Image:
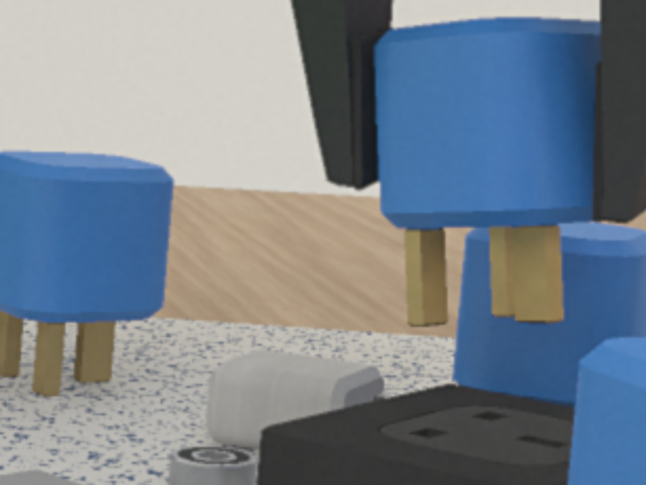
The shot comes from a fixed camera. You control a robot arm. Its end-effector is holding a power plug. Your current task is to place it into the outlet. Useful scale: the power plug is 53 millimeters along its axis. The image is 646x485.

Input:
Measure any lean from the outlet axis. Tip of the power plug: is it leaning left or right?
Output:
Right.

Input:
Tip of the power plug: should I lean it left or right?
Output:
Left.

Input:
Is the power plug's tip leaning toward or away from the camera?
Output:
It's leaning toward the camera.

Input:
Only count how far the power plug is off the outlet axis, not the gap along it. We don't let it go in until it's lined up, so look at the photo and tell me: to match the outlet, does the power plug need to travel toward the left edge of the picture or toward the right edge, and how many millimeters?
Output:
Toward the right edge, 1 mm

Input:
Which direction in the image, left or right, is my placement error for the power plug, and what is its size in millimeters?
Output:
Left, 1 mm

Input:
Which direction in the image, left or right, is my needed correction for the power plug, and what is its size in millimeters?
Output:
Right, 1 mm
